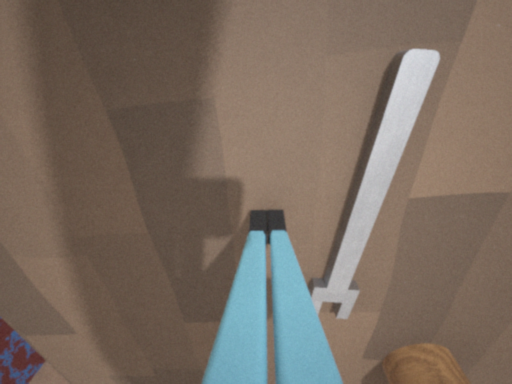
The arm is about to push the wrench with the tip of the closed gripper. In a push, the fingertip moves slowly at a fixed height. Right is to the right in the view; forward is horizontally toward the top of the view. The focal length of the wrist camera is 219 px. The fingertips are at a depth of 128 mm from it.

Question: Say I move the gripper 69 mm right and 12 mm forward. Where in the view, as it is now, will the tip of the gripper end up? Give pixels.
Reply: (392, 198)

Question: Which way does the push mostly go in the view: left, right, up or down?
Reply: right

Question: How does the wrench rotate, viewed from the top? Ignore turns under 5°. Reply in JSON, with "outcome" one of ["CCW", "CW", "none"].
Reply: {"outcome": "CW"}
